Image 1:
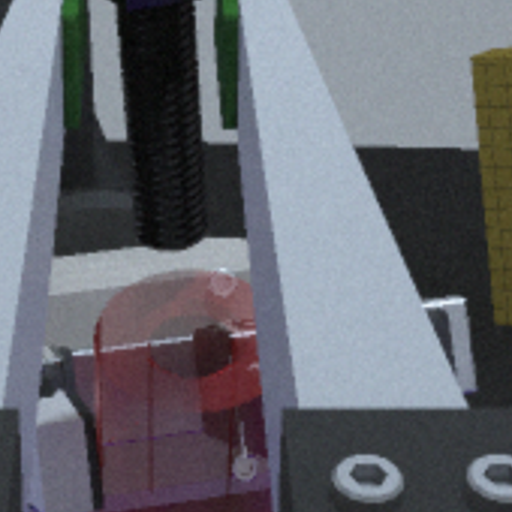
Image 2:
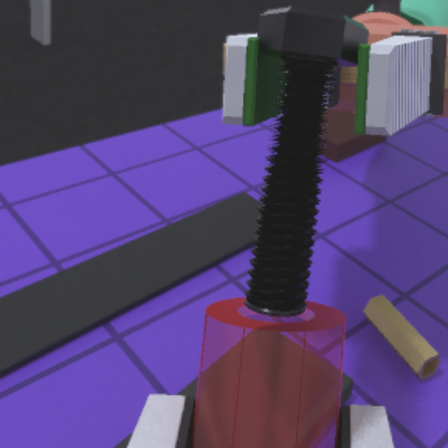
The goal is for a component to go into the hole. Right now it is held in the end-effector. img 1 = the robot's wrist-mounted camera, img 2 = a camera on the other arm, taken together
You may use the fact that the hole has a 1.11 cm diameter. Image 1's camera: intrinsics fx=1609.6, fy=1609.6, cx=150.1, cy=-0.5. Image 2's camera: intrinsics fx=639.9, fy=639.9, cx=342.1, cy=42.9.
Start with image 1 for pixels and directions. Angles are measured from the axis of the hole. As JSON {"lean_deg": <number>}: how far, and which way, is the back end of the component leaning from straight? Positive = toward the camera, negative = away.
{"lean_deg": -3}

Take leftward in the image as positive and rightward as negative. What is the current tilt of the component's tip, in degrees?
-4°

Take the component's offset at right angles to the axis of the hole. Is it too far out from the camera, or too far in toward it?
Too far out from the camera, 15.3 mm.

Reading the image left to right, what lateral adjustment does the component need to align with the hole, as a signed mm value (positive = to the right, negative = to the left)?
+2.9 mm
